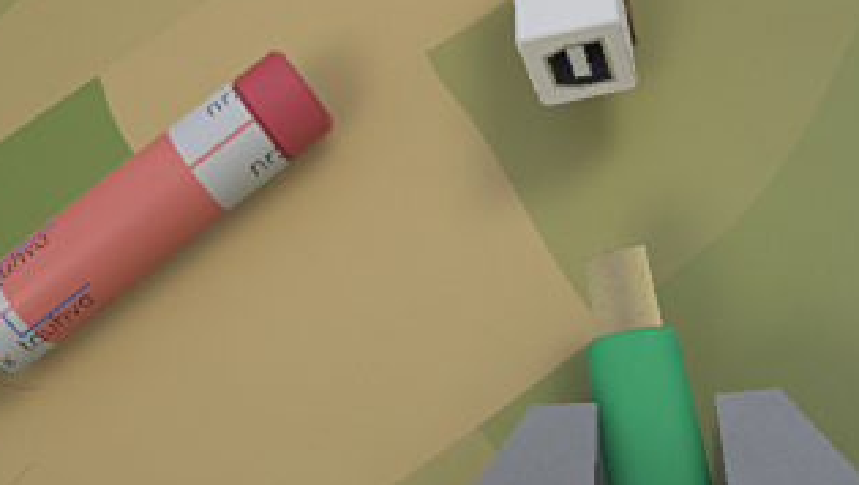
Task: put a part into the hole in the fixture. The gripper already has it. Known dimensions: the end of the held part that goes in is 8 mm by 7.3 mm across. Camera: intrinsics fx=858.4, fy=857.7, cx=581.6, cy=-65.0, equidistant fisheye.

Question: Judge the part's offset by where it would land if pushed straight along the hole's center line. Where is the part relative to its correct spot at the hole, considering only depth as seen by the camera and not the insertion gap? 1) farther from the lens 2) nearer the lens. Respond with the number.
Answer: 1
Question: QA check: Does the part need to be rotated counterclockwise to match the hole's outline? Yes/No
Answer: Yes
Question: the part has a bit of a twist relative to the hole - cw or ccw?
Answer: cw
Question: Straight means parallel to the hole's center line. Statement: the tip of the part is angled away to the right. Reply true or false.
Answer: false
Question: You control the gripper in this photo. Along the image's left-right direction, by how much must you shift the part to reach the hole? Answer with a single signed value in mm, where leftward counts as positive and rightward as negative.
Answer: +2 mm
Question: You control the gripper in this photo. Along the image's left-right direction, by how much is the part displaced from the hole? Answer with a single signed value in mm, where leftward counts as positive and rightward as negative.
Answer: -2 mm
